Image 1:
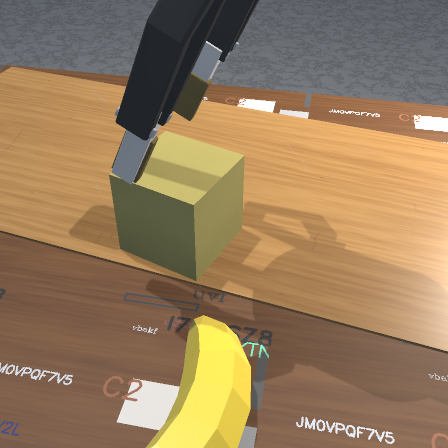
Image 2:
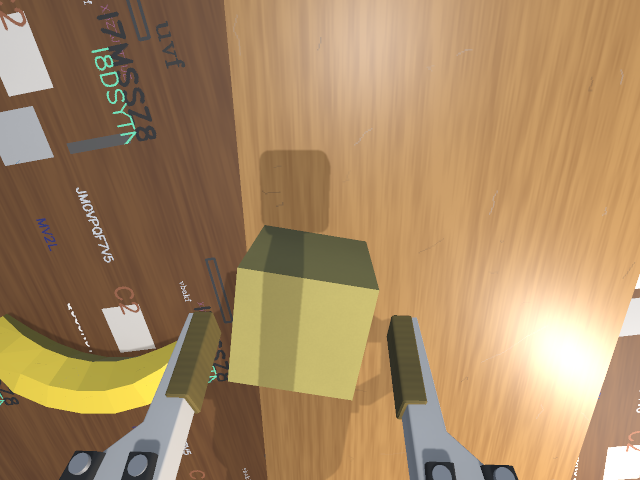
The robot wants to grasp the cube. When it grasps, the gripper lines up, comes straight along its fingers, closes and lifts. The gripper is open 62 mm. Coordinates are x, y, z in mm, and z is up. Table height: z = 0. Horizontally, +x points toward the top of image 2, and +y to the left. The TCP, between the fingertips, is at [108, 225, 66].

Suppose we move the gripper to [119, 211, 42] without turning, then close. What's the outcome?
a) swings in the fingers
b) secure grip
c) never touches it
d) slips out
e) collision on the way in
e
